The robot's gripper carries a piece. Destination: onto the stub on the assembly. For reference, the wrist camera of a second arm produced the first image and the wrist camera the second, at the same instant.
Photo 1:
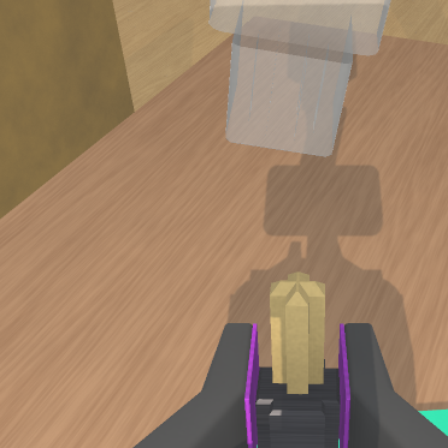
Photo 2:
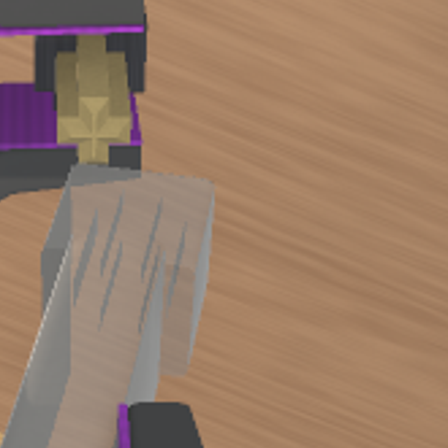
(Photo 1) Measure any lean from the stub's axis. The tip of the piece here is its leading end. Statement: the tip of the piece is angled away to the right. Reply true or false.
false

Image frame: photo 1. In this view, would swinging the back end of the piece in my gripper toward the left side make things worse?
No

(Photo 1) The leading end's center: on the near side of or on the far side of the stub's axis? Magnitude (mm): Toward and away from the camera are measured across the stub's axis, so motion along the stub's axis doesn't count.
Far side, 4.2 mm

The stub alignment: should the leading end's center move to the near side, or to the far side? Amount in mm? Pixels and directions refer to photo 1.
Near side, 4.2 mm

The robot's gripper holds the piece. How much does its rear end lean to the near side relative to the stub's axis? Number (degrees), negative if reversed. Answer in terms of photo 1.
+13.3

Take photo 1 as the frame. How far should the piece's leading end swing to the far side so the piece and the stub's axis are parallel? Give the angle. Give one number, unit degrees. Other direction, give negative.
-13.3

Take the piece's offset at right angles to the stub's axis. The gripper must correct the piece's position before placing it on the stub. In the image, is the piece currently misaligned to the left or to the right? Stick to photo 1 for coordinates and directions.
To the left
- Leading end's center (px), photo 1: (281, 121)
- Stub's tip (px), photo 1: (297, 281)
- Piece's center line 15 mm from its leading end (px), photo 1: (297, 15)
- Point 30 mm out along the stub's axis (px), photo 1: (296, 90)
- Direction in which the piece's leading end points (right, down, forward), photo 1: [-0.15, 0.67, 0.73]
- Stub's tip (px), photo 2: (94, 136)
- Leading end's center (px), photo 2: (141, 225)
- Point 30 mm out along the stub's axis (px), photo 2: (102, 273)
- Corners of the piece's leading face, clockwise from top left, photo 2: (71, 160), (216, 178), (207, 287), (72, 269)
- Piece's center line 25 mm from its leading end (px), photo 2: (91, 399)
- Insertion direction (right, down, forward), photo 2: [0.00, -0.56, 0.83]
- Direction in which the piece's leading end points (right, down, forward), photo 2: [0.22, -0.67, 0.71]
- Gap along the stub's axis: 24.4 mm
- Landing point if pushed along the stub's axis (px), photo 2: (129, 119)
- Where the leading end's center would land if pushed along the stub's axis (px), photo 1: (284, 267)
